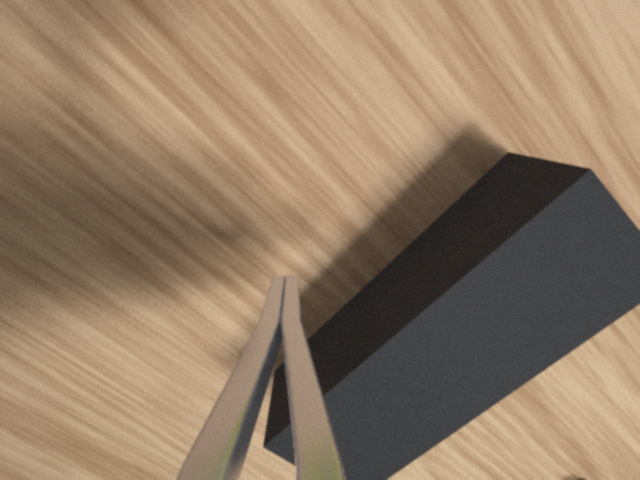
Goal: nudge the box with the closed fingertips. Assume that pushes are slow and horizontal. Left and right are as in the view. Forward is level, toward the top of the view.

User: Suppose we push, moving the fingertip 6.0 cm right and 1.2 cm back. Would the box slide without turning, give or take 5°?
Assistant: No.

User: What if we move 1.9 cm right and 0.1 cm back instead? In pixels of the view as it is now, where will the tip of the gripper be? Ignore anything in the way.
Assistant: [341, 289]

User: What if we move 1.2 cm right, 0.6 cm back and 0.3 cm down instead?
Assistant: [319, 297]

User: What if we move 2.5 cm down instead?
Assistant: [291, 257]
